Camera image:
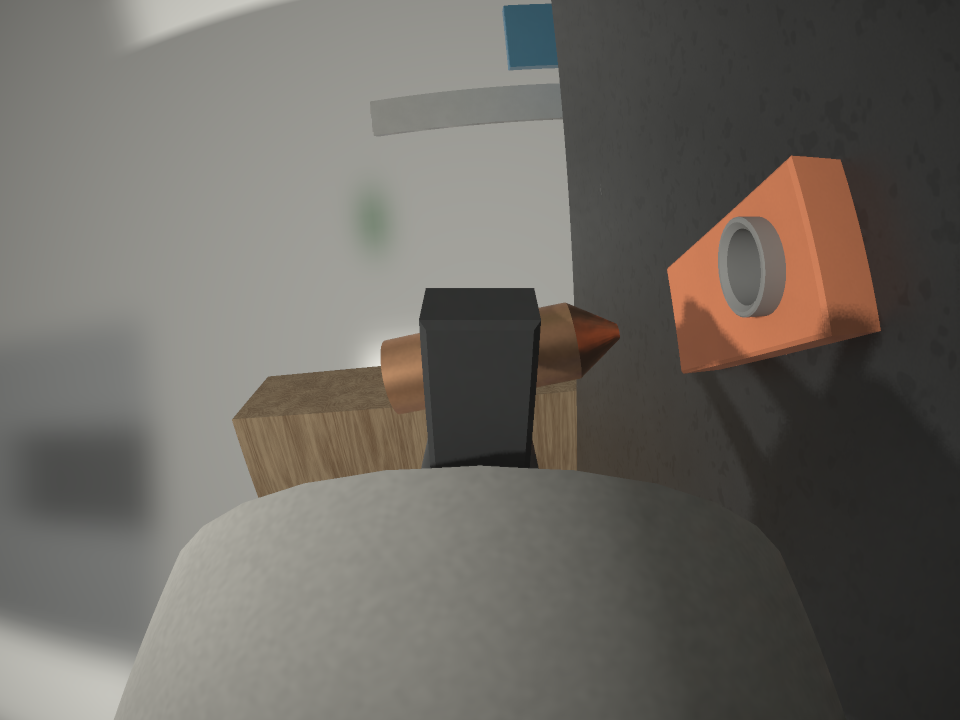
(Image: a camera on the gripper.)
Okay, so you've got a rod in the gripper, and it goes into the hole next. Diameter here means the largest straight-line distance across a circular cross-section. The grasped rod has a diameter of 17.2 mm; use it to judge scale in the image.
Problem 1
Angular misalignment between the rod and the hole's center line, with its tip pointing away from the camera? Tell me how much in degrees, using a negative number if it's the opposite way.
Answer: -3
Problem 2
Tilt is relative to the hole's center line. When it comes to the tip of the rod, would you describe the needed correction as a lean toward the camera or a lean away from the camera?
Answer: Away
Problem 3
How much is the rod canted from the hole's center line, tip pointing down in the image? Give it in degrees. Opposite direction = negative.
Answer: -7
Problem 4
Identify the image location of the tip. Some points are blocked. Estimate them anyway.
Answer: (617, 331)
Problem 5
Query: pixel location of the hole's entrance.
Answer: (738, 267)
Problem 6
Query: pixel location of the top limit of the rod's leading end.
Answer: (616, 323)
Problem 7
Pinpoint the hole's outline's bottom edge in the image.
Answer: (741, 305)
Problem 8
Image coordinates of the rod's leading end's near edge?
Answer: (619, 331)
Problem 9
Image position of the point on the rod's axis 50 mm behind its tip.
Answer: (399, 375)
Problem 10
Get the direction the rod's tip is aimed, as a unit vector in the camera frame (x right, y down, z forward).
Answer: [0.98, -0.20, -0.09]
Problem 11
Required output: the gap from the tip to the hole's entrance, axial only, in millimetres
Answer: 31.5 mm
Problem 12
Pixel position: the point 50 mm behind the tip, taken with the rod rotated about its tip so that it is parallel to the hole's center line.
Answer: (392, 351)
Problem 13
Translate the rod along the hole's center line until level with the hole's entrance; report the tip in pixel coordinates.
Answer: (742, 320)
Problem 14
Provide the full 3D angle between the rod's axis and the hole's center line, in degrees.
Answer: 7°
